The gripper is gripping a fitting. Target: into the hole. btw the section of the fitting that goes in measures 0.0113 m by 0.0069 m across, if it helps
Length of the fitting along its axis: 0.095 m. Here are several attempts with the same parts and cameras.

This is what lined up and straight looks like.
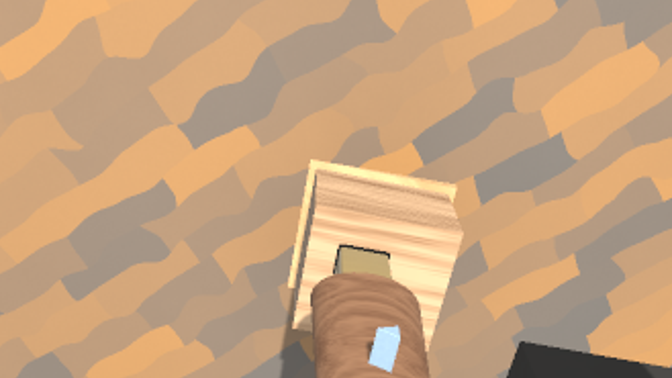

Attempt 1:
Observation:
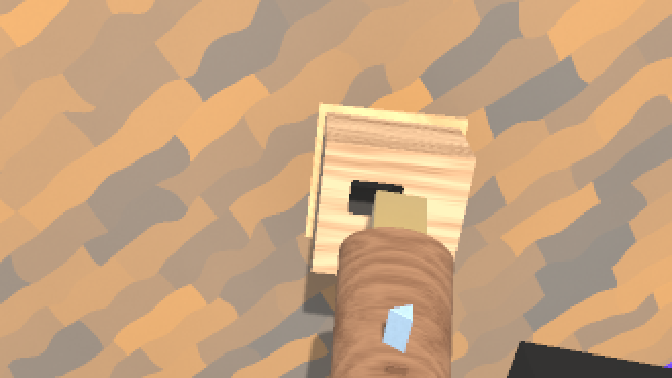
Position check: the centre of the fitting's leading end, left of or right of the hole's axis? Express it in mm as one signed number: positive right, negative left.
4.7

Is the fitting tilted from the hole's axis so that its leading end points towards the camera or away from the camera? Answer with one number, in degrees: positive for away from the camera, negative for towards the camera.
-7.5

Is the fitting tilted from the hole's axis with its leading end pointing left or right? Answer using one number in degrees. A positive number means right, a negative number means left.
7.0
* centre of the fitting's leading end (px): (398, 207)
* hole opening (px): (375, 199)

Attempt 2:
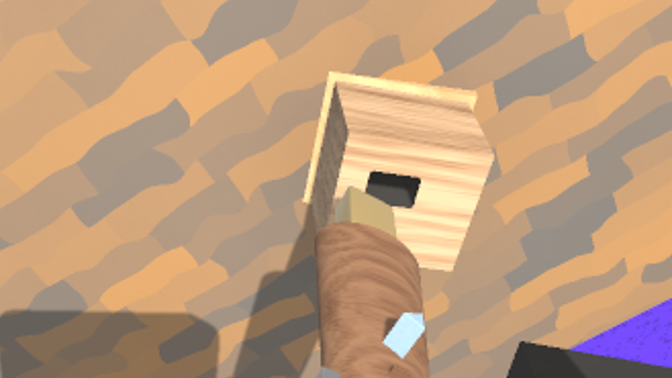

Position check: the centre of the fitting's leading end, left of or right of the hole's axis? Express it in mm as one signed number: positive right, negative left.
-7.1

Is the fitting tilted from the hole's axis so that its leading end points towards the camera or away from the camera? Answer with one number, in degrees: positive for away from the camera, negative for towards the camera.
4.1

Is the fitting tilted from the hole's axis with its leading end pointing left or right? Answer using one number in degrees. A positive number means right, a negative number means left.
4.5
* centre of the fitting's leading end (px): (363, 208)
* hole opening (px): (391, 190)

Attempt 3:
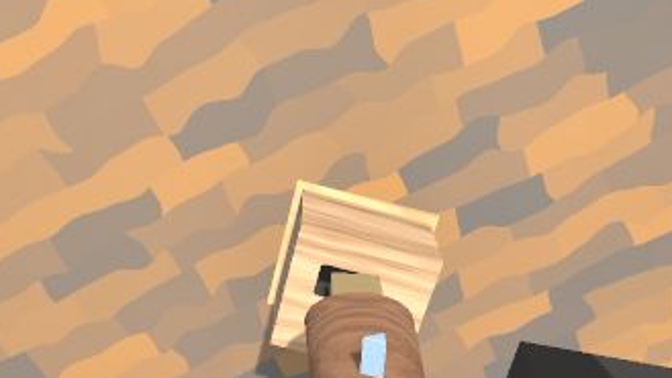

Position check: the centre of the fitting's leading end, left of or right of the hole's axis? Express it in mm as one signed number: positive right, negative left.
2.7

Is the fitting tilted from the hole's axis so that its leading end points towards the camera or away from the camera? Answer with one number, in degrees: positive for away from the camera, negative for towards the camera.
2.0

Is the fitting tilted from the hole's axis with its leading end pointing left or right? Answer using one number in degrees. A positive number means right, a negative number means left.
-1.0
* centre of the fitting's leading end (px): (354, 287)
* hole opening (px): (342, 285)

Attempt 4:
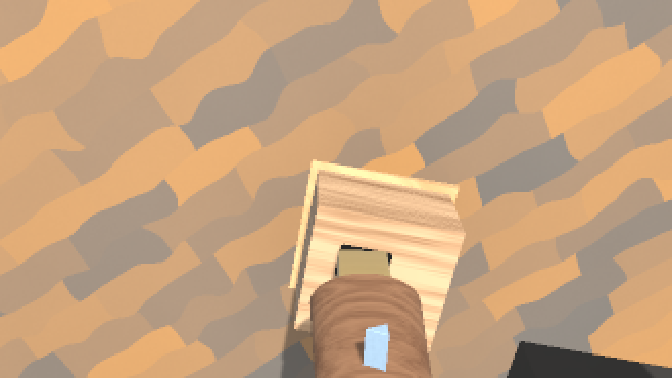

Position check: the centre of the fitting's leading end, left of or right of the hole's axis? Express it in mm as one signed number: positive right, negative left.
-0.4

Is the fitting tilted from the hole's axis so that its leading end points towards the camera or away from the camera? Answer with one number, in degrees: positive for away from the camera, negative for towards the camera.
0.0

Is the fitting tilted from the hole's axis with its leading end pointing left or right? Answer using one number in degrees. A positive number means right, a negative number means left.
0.0
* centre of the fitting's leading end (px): (361, 264)
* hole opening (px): (363, 264)

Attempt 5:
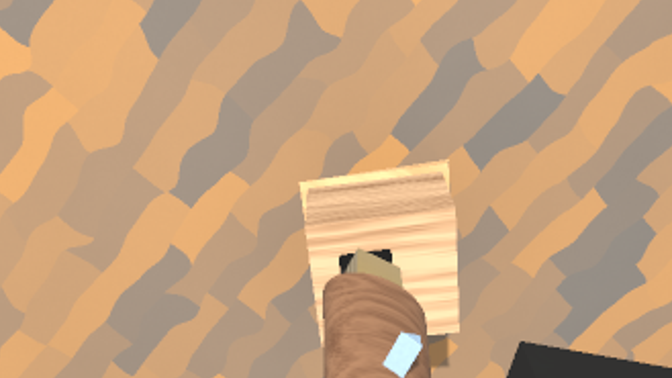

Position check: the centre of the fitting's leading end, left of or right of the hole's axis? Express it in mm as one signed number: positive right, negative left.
1.5

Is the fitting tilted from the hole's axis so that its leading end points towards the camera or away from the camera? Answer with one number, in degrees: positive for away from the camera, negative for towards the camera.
0.8

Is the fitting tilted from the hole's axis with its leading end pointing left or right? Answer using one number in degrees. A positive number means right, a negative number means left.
1.2
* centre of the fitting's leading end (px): (372, 269)
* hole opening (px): (366, 267)

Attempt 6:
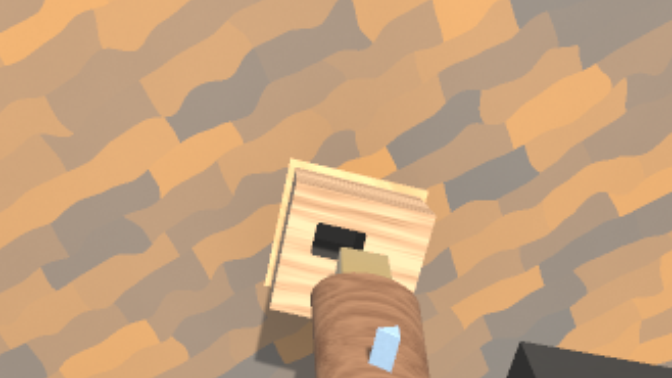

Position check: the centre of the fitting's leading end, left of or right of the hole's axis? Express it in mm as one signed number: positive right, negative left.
4.8

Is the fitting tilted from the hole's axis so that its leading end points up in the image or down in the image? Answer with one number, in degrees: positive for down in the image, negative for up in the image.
-9.1

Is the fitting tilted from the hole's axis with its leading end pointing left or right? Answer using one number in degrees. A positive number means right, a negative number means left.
1.8
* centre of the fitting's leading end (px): (361, 264)
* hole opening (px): (338, 244)

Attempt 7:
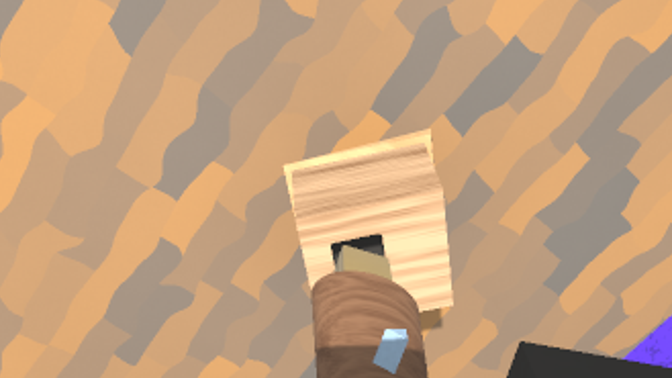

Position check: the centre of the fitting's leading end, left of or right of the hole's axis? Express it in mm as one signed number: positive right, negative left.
0.2

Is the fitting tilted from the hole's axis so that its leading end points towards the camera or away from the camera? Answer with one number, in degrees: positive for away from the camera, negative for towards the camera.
6.7

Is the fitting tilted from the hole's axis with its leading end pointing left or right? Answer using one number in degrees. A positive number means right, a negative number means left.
2.0
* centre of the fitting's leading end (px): (361, 264)
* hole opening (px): (358, 253)
